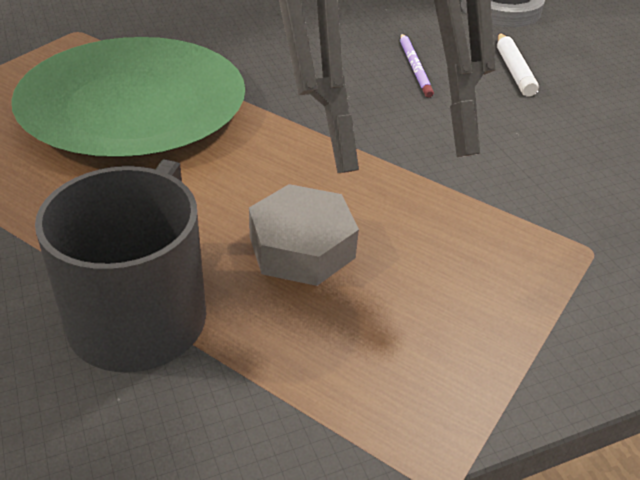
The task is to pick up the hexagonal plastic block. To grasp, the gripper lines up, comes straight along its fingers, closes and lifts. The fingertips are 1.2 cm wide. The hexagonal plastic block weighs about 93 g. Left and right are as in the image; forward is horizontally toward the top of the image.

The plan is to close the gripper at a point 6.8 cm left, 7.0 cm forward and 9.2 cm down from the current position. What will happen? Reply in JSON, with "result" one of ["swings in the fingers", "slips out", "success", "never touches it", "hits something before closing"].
{"result": "slips out"}
